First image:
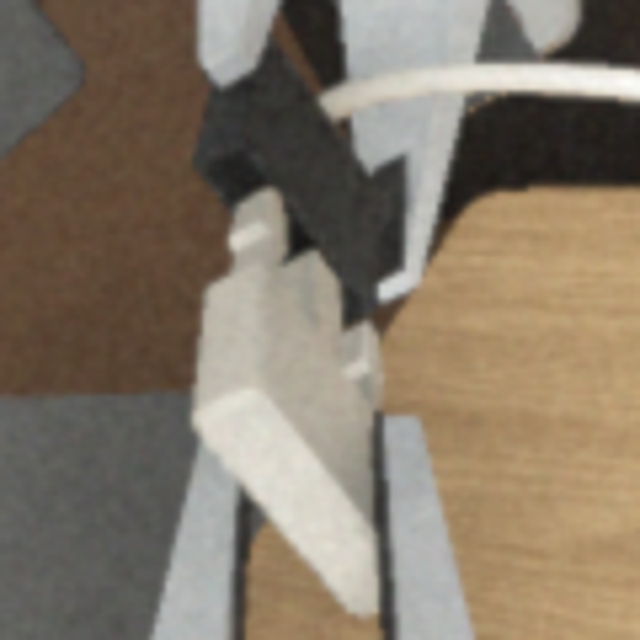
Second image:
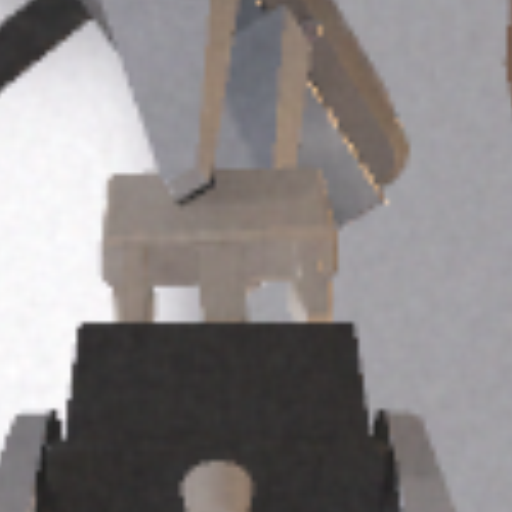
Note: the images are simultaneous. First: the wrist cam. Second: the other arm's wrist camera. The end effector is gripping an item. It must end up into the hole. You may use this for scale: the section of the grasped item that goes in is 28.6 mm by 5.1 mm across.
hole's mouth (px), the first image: [287, 241]
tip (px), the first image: [309, 273]
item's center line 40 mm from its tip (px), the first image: [309, 488]
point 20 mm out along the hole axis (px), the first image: [272, 342]
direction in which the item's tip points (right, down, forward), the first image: [-0.01, -0.60, 0.80]
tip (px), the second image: [225, 336]
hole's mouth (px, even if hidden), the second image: [216, 350]
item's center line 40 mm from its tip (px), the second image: [215, 204]
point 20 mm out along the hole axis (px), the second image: [215, 259]
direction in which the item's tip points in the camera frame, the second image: [0.03, 0.50, -0.87]
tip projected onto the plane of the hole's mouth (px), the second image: [226, 374]
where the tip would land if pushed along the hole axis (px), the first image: [314, 237]
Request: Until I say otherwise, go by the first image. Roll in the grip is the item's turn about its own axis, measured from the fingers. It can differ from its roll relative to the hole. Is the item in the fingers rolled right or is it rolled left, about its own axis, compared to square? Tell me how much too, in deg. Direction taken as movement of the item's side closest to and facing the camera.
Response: left, 31°
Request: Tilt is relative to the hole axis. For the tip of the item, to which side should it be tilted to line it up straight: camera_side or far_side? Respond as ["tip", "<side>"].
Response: ["tip", "camera_side"]
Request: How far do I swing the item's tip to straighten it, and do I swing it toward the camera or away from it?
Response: 5°, toward the camera
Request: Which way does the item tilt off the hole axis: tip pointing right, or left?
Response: left
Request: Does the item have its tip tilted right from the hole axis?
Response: no
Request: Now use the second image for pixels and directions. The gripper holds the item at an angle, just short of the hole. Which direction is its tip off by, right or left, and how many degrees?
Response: Right, 2 degrees
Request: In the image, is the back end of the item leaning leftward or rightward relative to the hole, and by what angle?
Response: Leftward, 2°
